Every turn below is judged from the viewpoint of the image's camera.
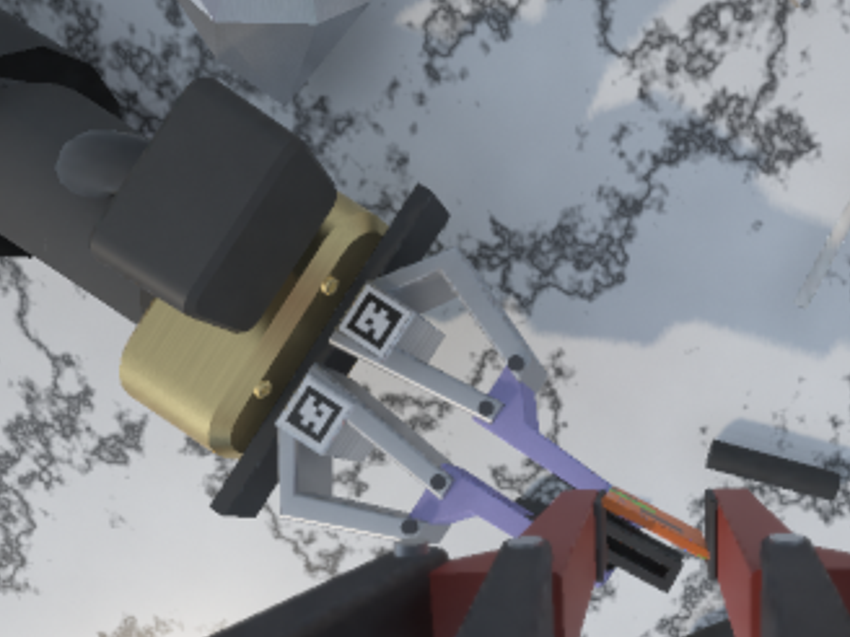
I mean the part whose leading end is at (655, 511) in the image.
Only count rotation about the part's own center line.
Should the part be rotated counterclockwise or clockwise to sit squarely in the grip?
counterclockwise
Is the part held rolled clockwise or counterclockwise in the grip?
clockwise
